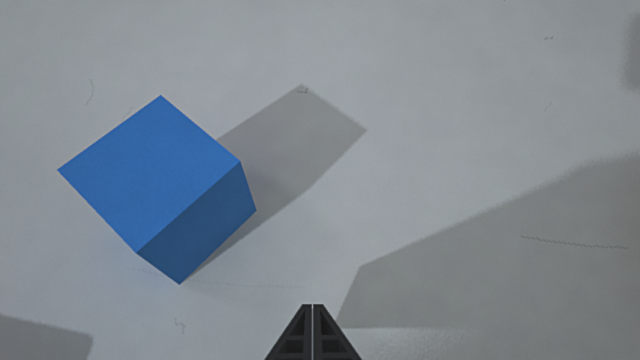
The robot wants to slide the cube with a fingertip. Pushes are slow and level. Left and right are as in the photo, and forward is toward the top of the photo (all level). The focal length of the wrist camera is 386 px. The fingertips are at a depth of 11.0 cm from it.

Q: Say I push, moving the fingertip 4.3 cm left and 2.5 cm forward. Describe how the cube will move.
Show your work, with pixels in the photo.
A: The push goes from (312, 327) to (176, 242).
In the photo, it goes mostly left.
The center of mass is at (170, 193). Projected to the push's height, it's at (176, 201).
The push's line passes below the center of mass.
Pushing left, below the center of mass, turns it clockwise.
Answer: It slides, and turns clockwise by about 15° (seen from above).

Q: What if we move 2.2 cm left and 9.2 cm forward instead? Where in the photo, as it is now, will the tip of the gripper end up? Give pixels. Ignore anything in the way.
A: (259, 80)

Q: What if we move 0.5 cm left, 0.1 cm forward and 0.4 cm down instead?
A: (296, 325)
